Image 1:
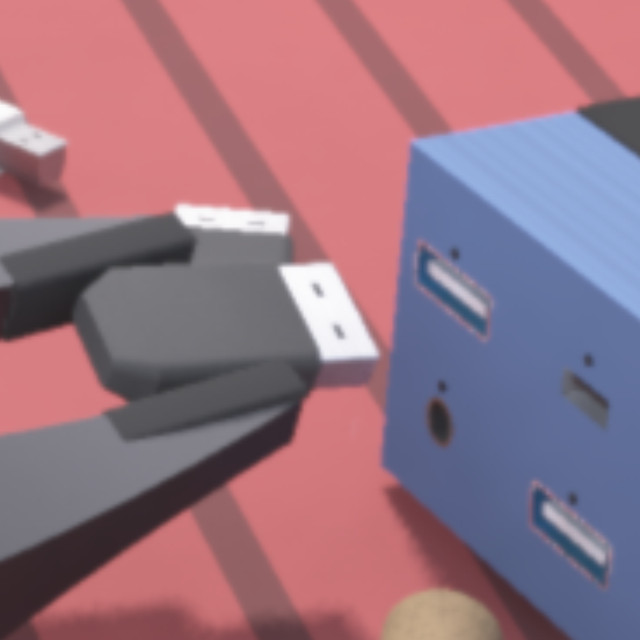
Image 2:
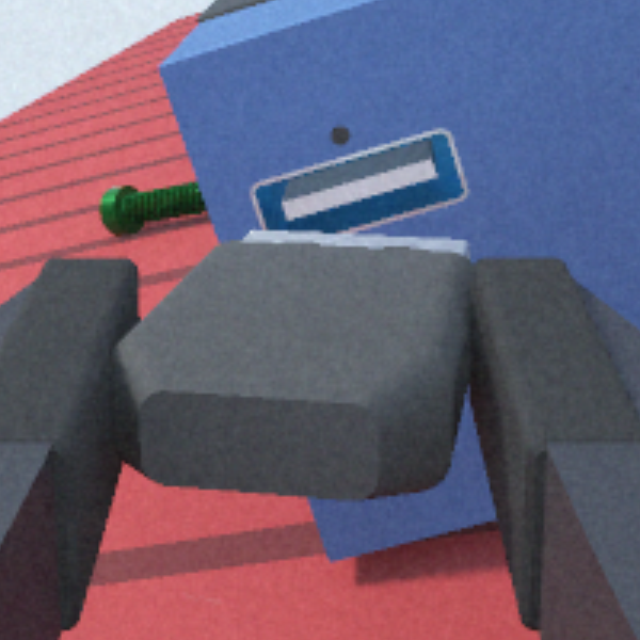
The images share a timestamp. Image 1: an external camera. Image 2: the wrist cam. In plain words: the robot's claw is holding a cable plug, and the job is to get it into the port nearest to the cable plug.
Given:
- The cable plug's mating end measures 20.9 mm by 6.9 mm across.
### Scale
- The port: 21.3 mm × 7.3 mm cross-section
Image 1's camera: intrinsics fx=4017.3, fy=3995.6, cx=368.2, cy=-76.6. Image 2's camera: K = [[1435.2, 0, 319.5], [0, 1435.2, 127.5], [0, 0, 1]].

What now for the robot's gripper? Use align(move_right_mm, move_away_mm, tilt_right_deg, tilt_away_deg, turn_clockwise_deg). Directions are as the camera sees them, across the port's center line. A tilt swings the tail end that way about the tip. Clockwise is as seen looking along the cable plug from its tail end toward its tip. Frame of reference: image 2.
align(-0.9, -2.4, 7, 2, -18)
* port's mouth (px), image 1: [452, 290]
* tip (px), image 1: [349, 324]
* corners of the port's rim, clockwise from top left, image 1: [419, 241], [490, 298], [486, 339], [415, 281]
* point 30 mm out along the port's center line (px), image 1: [288, 323]
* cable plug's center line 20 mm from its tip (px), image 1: [233, 332]
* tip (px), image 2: [358, 269]
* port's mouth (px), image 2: [358, 191]
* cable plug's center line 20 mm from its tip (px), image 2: [321, 334]
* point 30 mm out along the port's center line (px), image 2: [346, 284]
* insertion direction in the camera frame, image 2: [0.06, -0.22, 0.97]
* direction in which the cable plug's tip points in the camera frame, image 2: [0.17, -0.16, 0.97]
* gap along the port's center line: 18.6 mm
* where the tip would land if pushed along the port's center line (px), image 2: [364, 214]
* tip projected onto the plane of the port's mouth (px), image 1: [450, 303]
